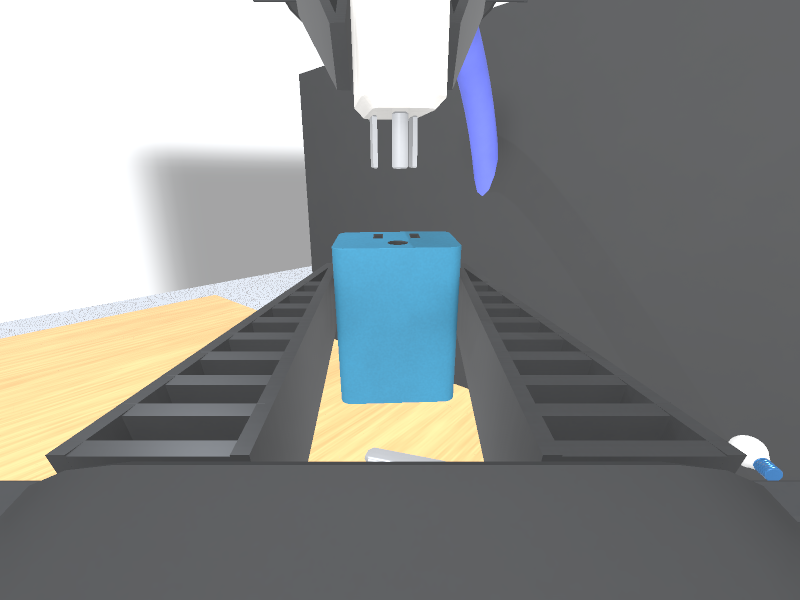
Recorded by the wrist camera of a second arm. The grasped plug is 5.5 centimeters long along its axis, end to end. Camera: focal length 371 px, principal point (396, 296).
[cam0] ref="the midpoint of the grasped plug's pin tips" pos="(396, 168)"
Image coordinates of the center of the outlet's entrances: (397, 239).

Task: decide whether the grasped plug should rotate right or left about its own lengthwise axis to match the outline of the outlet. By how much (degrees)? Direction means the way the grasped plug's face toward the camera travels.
8° left
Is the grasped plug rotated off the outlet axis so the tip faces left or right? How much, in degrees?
0°
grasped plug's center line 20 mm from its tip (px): (396, 96)
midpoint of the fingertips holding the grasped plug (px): (394, 58)
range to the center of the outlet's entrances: 12.6 cm
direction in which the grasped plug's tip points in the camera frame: [0.01, 0.94, 0.34]
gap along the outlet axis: 22.5 mm
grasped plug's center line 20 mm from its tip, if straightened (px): (396, 96)
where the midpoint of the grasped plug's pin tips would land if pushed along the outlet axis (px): (396, 239)
